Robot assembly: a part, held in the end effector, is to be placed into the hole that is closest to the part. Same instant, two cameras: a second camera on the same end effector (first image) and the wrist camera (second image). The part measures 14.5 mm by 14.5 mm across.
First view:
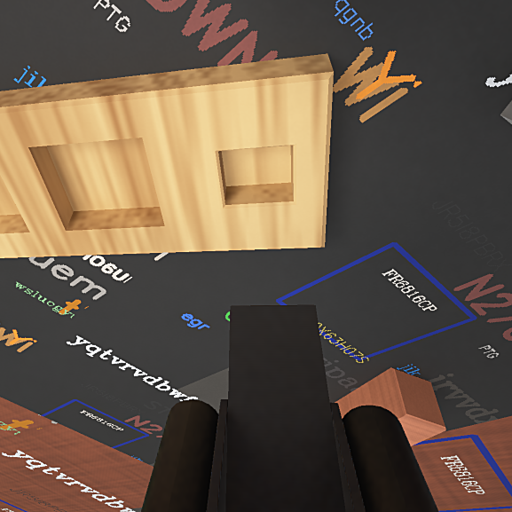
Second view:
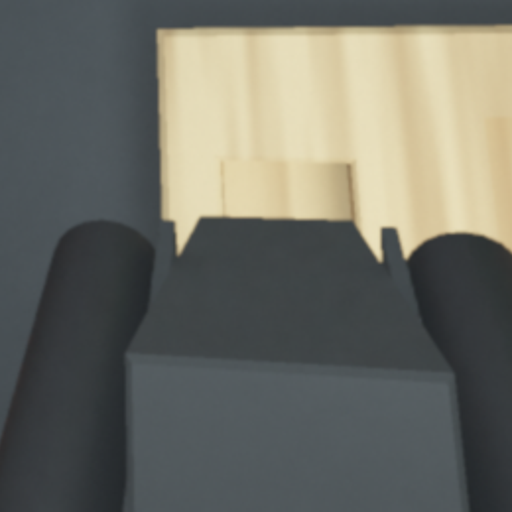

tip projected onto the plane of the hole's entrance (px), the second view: (276, 233)
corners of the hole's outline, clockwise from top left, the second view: (220, 160), (351, 163), (363, 307), (226, 301)
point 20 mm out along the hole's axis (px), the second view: (292, 255)
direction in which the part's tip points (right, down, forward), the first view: [0.12, -0.65, 0.75]
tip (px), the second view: (280, 299)
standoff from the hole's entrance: 44.4 mm
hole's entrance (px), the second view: (289, 231)
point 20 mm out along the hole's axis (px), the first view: (259, 234)
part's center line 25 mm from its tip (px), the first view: (282, 480)
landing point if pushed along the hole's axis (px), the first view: (264, 177)
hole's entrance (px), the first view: (257, 178)
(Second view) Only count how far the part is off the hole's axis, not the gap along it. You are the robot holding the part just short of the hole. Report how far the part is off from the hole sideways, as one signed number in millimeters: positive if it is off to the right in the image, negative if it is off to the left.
-1.8 mm
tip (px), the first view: (273, 328)
